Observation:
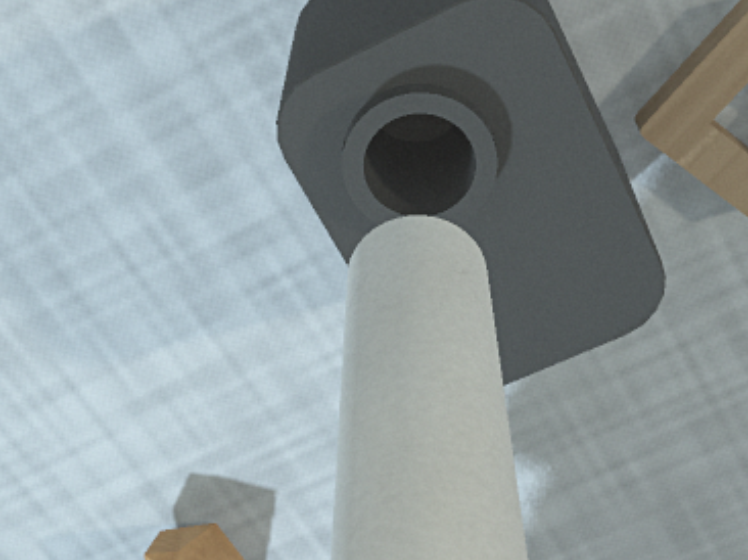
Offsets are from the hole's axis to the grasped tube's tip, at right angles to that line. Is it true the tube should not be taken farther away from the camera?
No

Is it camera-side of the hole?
Yes.

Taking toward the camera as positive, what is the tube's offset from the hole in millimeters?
5.2 mm

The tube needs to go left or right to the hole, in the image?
Right
